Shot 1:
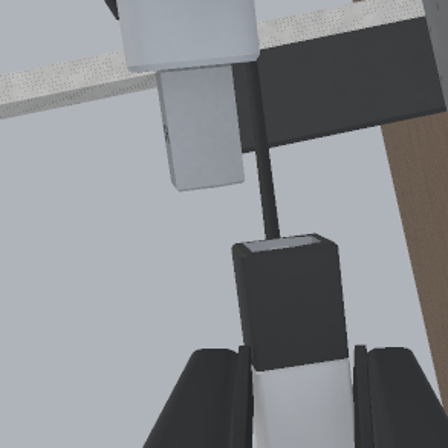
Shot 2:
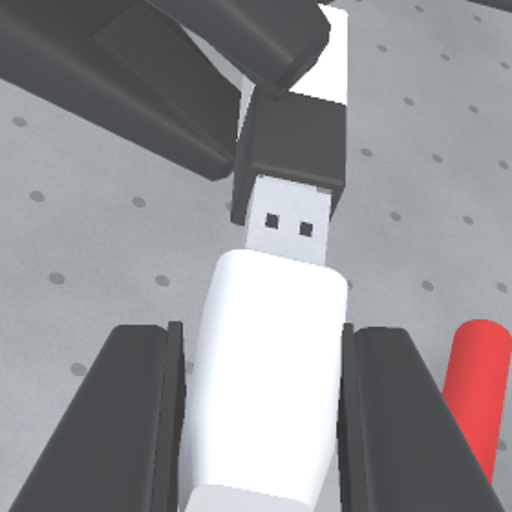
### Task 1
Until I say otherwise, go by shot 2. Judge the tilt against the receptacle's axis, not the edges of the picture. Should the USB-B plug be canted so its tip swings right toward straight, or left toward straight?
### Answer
Left
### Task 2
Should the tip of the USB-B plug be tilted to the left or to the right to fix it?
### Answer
The tip should be tilted to the left.
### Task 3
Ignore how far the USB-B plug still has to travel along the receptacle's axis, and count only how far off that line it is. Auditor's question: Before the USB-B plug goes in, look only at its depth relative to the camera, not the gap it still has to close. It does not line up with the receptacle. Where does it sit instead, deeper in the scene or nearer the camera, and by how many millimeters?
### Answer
Nearer the camera, 7.7 mm
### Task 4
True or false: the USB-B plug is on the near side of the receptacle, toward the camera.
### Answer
True
